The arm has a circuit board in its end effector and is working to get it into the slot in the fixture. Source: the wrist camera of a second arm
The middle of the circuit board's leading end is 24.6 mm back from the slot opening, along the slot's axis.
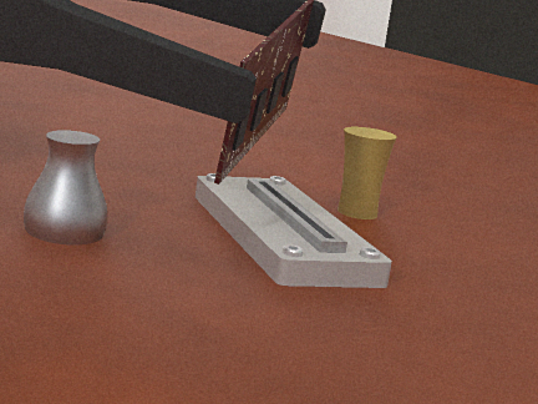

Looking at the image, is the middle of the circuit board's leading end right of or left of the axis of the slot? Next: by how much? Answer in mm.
Left, 15.7 mm

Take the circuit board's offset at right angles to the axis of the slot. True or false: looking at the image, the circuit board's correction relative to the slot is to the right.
True

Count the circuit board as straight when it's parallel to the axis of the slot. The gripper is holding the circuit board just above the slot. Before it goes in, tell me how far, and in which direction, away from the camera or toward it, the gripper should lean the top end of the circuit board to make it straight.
16.8 degrees, away from the camera

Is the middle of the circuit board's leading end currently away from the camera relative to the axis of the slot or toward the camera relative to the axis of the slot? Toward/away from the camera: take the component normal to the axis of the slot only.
Toward

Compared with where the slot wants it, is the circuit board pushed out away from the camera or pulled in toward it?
Pulled in

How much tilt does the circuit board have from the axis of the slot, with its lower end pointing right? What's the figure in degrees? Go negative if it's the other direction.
-5.3

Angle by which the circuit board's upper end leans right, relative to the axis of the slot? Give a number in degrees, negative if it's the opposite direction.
5.3

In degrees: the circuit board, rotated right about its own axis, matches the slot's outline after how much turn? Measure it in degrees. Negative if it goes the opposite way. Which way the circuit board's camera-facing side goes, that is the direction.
39.0

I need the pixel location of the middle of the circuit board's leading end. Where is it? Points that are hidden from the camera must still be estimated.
(252, 143)

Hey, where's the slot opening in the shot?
(293, 207)

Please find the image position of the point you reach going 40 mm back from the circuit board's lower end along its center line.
(279, 30)

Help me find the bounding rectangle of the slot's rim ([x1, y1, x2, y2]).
[257, 181, 335, 238]

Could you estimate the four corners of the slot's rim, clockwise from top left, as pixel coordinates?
(257, 181), (265, 181), (335, 238), (326, 238)

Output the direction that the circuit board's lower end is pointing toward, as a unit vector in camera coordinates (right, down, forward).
[-0.09, 0.86, 0.50]

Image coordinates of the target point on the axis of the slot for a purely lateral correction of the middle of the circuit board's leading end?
(303, 137)

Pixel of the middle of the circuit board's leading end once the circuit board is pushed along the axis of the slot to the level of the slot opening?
(242, 217)
